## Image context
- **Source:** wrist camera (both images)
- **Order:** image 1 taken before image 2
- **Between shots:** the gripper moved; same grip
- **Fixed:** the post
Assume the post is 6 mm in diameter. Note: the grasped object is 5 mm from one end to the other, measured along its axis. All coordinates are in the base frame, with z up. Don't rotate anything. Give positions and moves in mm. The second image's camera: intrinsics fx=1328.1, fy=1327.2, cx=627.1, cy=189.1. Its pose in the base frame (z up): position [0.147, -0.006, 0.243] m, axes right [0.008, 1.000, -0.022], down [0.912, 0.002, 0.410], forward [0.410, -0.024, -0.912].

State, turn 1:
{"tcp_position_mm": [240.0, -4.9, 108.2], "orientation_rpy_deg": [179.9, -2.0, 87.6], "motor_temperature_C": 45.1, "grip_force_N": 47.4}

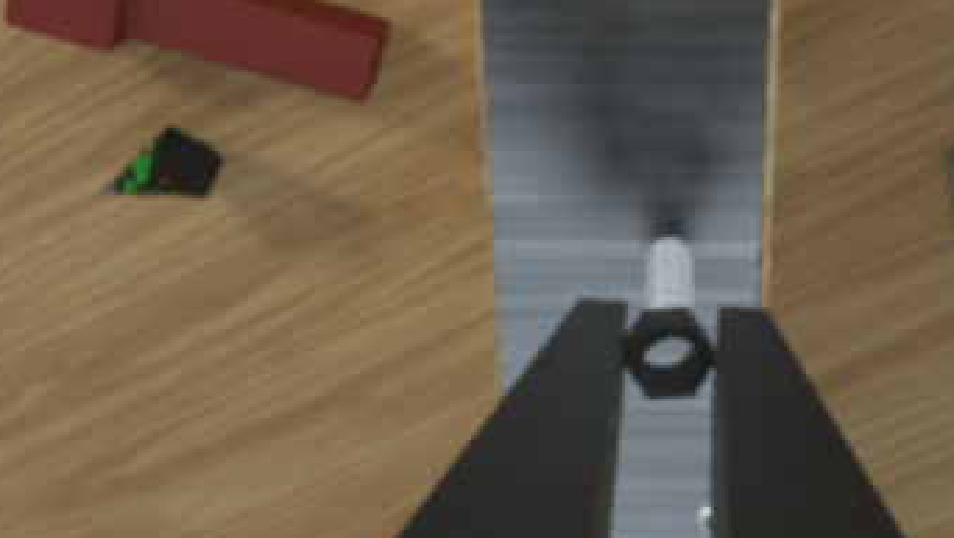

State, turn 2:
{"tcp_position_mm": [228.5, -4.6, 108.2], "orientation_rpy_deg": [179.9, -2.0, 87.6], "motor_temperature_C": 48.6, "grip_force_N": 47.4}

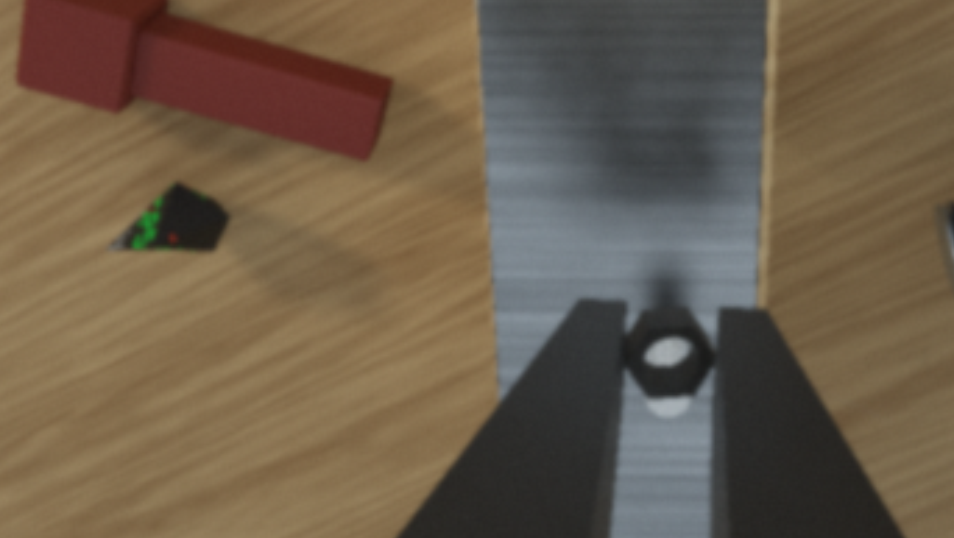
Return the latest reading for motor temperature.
48.6 C
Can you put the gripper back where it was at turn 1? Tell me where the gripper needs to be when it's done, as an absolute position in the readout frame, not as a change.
[240.0, -4.9, 108.2]
